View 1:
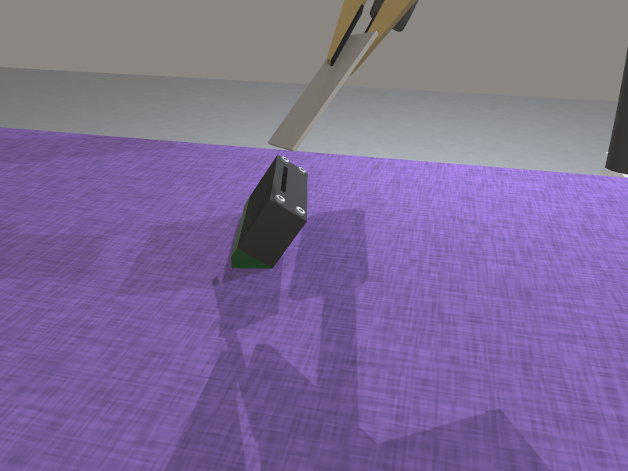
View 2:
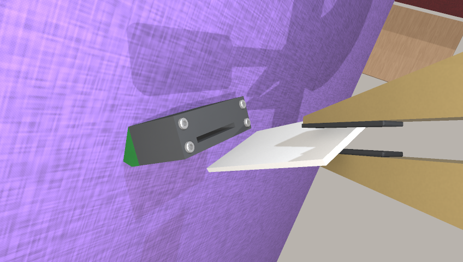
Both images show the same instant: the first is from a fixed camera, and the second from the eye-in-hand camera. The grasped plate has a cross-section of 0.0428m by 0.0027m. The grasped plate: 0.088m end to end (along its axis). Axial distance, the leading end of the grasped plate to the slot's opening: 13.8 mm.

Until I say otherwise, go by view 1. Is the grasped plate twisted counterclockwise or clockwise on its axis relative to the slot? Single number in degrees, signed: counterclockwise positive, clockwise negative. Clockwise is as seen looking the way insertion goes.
+13
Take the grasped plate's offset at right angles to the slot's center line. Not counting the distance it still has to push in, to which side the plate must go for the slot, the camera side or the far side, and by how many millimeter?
To the camera side, 5.8 mm.
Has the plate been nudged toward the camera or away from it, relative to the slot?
Away from it
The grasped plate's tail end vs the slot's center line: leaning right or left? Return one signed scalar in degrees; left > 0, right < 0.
-1
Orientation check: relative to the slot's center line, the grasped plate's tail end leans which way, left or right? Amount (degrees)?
right, 1°
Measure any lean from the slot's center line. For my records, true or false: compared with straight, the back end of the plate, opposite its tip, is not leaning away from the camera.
False
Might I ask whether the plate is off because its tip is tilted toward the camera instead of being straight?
Yes
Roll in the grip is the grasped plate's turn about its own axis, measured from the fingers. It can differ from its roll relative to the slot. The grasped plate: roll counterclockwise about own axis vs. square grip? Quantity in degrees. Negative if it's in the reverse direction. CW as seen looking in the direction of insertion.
+31
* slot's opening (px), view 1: (284, 178)
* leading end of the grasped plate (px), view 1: (280, 147)
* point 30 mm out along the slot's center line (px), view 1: (310, 140)
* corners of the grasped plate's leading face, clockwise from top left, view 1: (267, 142), (291, 149), (295, 152), (270, 145)
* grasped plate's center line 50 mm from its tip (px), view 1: (325, 83)
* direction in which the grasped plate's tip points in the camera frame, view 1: [-0.57, 0.82, -0.04]
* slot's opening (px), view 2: (217, 131)
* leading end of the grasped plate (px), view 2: (234, 150)
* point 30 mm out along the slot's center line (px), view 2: (258, 124)
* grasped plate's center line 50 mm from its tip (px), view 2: (289, 142)
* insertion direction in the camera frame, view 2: [-0.82, 0.15, 0.55]
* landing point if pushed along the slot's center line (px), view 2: (215, 153)
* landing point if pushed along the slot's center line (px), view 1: (268, 164)
